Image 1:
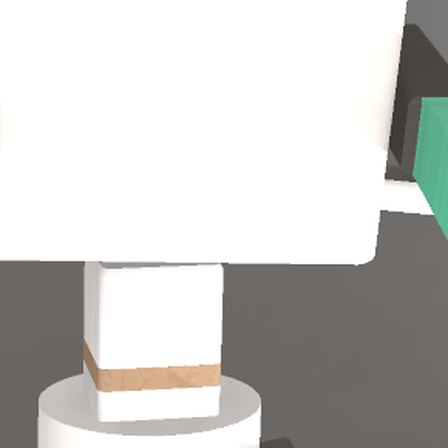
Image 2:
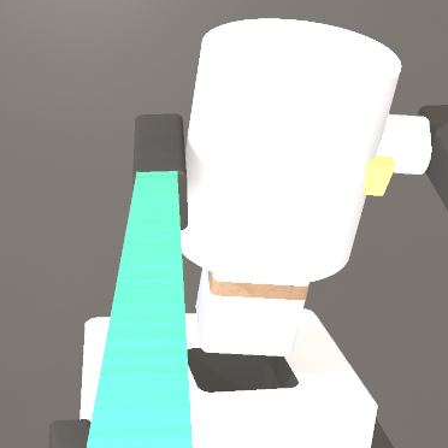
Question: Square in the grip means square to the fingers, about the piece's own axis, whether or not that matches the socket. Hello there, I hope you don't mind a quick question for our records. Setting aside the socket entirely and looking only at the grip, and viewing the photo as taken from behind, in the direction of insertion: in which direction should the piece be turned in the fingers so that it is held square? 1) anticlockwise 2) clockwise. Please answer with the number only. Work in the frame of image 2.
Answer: 2
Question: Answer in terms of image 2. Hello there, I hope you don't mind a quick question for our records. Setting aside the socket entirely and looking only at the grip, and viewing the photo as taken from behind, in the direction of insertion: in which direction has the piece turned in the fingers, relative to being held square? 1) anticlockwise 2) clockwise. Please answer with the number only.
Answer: 1
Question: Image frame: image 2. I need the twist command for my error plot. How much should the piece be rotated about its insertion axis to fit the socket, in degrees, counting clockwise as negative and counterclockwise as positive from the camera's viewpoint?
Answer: 8.2°
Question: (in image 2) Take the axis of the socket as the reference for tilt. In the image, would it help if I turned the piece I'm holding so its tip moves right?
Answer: Yes
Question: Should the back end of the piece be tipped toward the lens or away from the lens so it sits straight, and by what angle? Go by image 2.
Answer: Away from the lens, 12.5°
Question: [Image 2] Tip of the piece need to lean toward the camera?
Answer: Yes
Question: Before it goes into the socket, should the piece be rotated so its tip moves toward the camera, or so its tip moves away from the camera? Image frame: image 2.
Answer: It should be rotated so its tip moves toward the camera.
